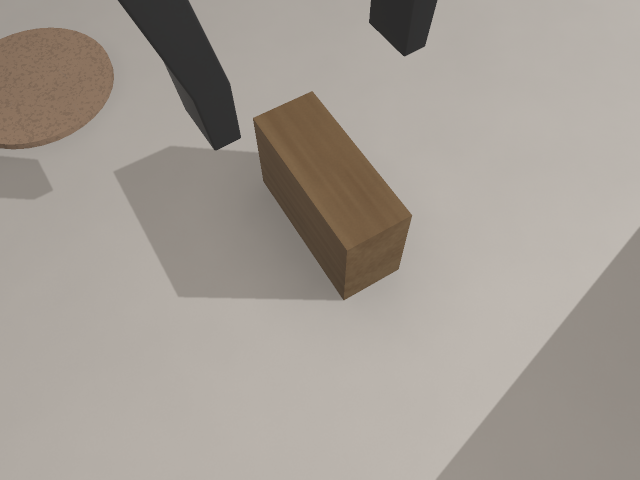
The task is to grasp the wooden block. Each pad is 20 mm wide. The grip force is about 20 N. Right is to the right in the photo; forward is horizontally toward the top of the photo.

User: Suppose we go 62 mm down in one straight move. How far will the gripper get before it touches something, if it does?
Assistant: All the way
